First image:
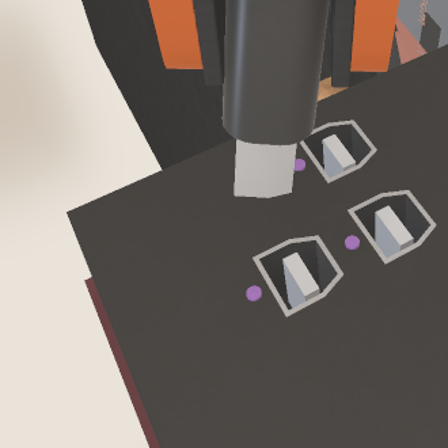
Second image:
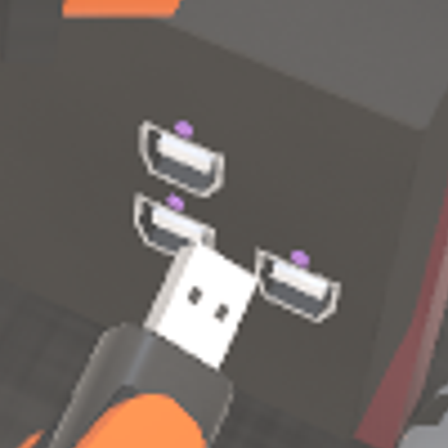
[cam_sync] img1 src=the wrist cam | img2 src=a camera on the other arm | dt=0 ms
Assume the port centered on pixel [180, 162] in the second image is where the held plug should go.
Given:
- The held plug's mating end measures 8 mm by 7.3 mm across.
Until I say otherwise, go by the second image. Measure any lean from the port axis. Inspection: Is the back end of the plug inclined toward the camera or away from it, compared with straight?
The back end is inclined 10° away from the camera.
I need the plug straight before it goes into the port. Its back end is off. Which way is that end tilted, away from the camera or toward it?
Away from the camera.
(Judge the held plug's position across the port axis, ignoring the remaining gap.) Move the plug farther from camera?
Yes
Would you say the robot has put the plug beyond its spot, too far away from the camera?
No
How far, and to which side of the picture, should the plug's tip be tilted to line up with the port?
5° to the right
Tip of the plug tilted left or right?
Left
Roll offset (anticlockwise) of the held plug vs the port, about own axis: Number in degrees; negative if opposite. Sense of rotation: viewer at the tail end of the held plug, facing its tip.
-29
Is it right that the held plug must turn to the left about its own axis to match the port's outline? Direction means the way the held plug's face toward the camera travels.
Yes
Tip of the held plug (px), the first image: [264, 176]
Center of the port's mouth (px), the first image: [300, 270]
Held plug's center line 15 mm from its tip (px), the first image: [271, 87]
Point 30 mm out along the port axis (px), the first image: [283, 121]
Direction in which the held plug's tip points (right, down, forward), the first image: [-0.11, 0.81, 0.58]
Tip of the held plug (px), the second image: [213, 263]
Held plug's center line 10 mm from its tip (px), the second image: [177, 342]
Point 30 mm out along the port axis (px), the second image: [58, 367]
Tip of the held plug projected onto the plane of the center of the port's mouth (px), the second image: [253, 195]
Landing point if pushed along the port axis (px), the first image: [271, 221]
